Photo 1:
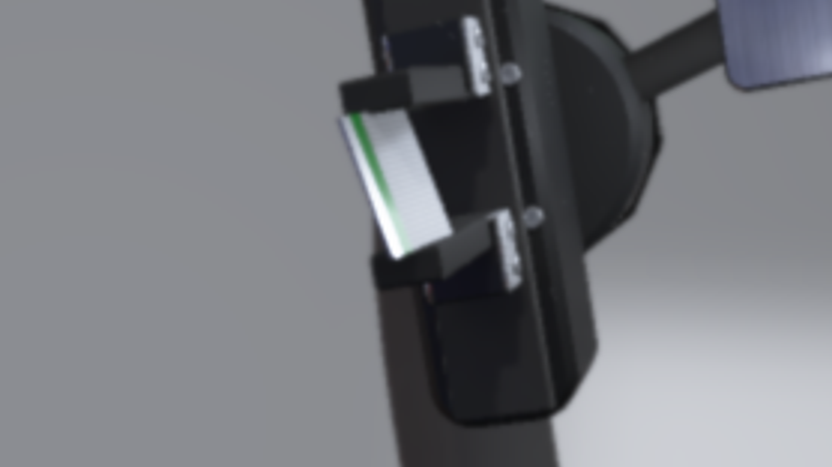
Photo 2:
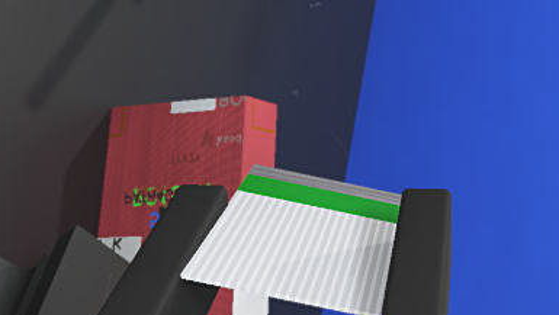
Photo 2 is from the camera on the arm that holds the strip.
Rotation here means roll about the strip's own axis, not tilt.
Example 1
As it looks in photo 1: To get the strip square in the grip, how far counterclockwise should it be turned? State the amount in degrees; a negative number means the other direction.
-12

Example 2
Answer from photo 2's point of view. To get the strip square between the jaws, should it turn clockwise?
No

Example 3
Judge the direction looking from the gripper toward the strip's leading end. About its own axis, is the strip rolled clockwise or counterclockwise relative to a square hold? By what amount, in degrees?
Clockwise, 12 deg

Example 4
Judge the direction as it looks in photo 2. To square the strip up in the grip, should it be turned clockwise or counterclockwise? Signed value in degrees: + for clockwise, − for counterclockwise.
-12
